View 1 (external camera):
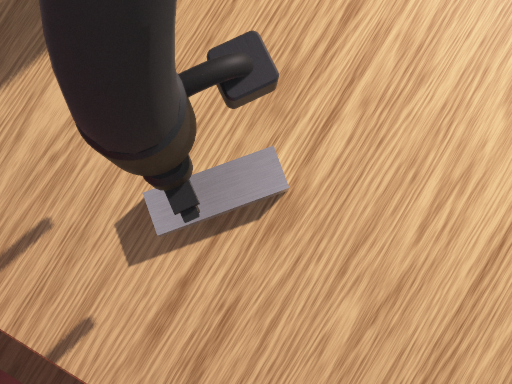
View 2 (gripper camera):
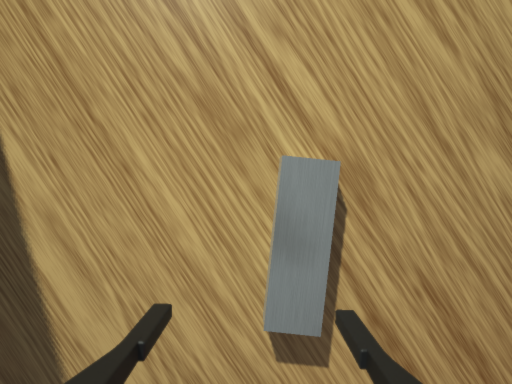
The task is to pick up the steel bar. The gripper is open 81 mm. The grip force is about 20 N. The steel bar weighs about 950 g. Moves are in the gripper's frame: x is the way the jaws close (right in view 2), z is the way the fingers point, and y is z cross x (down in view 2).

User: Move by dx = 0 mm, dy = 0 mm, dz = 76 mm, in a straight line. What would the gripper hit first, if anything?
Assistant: The steel bar

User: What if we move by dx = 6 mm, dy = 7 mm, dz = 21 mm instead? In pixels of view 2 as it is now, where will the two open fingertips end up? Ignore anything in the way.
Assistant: (193, 306) and (335, 311)

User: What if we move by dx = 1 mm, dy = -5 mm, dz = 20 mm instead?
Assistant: (183, 286) and (327, 291)

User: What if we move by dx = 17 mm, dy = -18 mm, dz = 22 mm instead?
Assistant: (213, 263) and (356, 268)

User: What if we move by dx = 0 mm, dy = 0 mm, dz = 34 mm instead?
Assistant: (188, 286) and (320, 291)

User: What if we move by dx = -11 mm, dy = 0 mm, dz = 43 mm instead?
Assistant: (173, 281) and (299, 285)

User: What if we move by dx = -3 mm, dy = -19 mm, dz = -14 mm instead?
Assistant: (157, 281) and (338, 287)

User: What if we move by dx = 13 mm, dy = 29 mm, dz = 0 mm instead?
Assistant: (197, 368) and (359, 374)

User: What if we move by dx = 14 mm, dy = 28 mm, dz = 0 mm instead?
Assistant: (199, 367) and (361, 373)
